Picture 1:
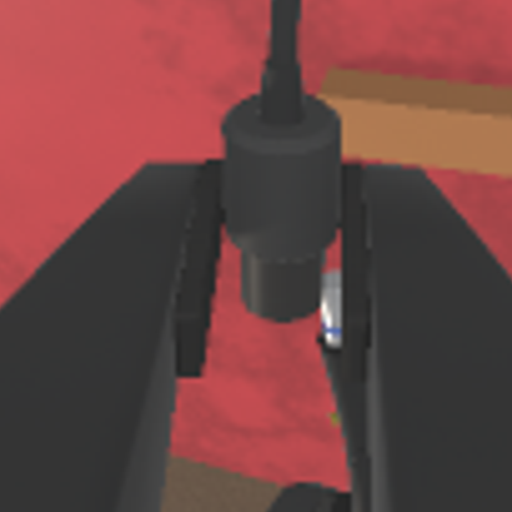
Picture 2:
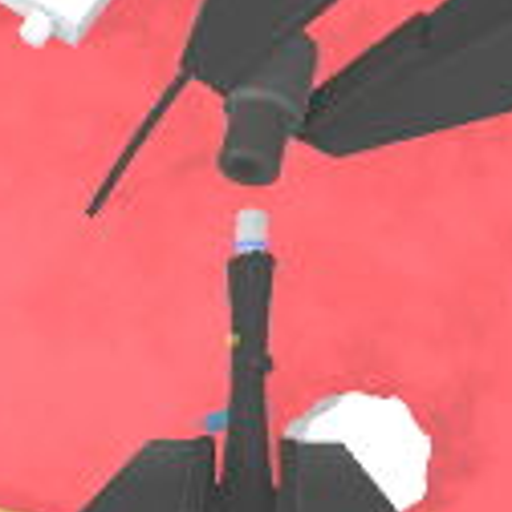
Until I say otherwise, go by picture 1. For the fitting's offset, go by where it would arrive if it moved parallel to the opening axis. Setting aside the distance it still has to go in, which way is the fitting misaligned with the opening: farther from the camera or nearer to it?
Farther
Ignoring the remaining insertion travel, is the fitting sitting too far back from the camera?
Yes.
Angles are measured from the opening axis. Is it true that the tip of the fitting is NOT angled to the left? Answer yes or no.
no
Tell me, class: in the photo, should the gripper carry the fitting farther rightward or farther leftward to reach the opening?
It should carry it farther leftward.
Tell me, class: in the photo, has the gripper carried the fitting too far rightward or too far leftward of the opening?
It has carried it too far rightward.
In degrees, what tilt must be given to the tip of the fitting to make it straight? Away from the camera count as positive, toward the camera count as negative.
-7.1°
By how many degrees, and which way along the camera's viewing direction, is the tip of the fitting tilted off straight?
7.1° away from the camera
